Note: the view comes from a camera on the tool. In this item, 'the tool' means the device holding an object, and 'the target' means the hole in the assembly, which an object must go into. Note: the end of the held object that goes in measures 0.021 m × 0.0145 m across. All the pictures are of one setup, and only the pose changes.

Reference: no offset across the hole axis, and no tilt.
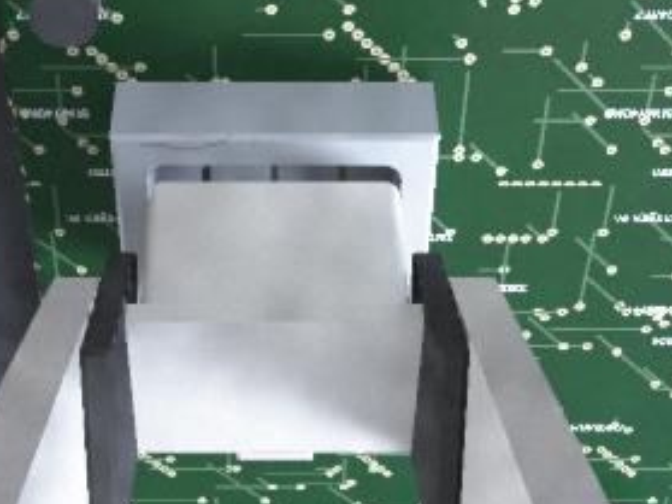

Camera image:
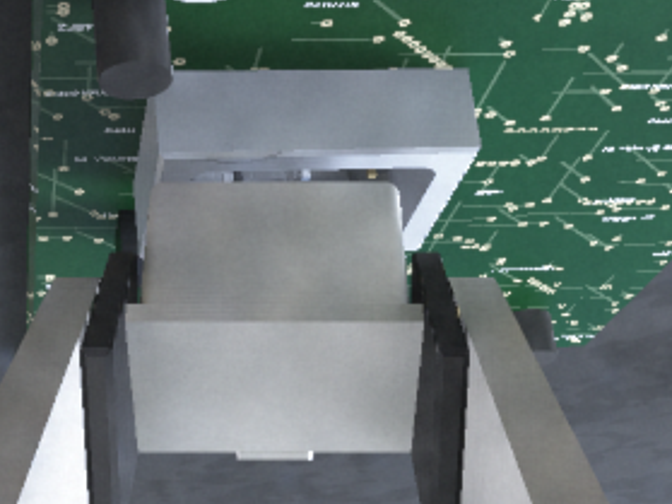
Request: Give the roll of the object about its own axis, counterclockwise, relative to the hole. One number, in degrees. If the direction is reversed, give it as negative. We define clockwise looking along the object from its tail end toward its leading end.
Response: +8
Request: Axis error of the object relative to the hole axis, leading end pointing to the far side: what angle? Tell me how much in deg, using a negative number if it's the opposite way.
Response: +26
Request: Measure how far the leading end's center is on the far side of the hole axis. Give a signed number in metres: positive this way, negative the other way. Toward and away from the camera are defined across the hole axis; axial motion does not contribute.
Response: -0.002

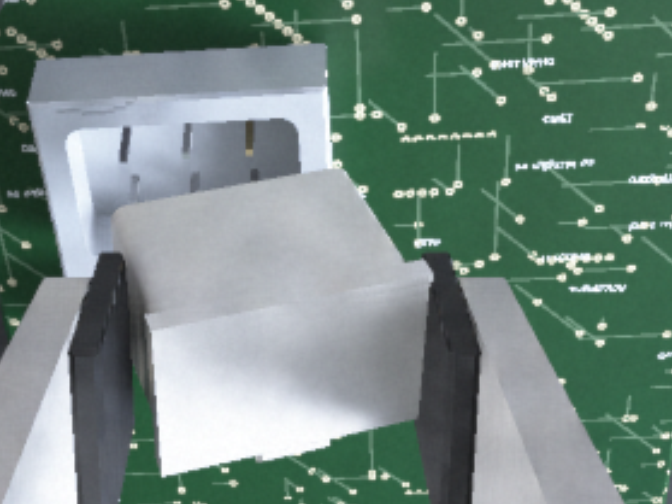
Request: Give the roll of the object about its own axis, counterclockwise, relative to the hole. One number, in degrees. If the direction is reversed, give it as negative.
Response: -4
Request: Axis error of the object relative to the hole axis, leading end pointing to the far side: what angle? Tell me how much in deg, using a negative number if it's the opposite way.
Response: +4
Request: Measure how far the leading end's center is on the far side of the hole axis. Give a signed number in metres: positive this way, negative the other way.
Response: -0.003

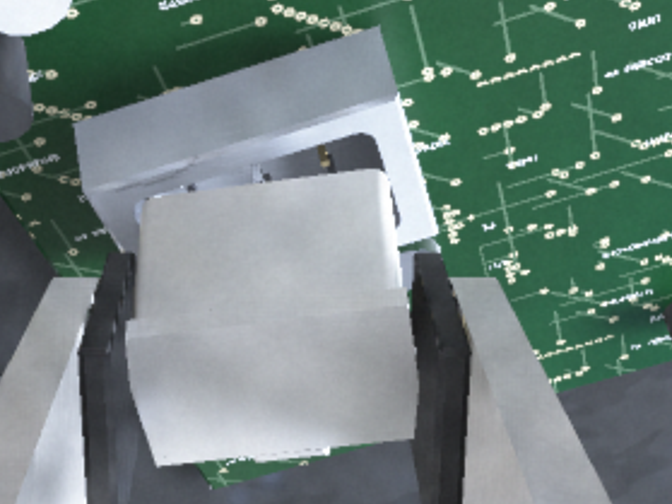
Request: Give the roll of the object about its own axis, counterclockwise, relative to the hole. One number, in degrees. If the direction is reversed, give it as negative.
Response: -7
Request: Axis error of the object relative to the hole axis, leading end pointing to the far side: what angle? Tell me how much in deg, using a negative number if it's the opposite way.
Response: +14
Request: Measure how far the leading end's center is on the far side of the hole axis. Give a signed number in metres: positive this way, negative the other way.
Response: 0.000

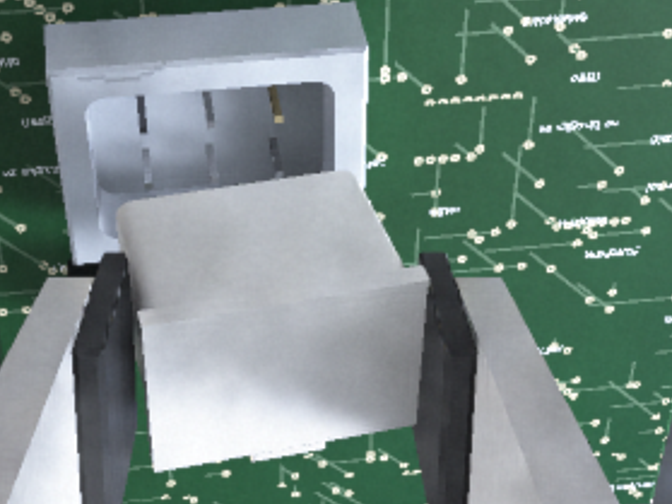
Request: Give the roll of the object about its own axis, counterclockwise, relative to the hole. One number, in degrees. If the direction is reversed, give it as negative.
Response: -1
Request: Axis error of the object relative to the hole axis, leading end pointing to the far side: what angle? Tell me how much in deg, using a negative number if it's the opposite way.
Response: +2
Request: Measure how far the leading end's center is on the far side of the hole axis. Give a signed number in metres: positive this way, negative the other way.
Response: +0.005

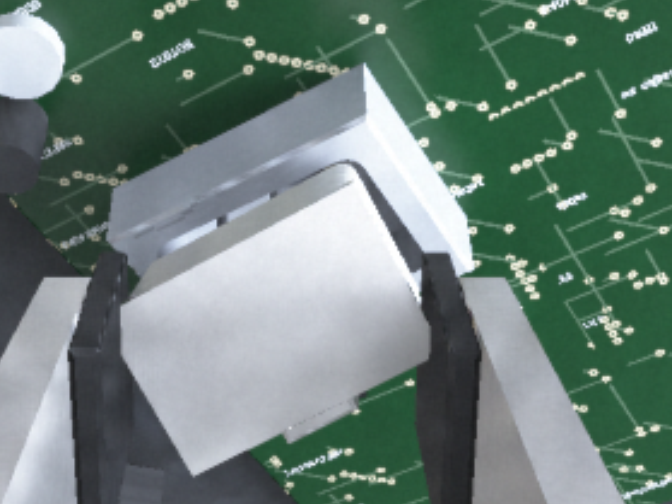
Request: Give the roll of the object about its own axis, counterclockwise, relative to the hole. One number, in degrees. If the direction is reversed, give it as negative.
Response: -2
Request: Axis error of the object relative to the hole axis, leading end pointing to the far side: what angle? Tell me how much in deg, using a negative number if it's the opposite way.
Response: +29
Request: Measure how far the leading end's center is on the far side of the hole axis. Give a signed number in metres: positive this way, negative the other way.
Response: -0.002
